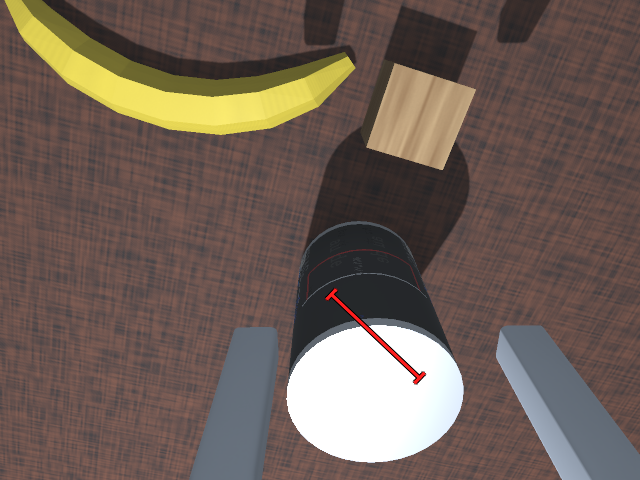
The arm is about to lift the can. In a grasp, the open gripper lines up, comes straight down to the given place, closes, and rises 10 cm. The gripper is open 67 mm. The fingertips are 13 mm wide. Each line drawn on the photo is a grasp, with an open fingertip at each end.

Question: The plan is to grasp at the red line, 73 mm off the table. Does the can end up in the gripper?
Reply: No
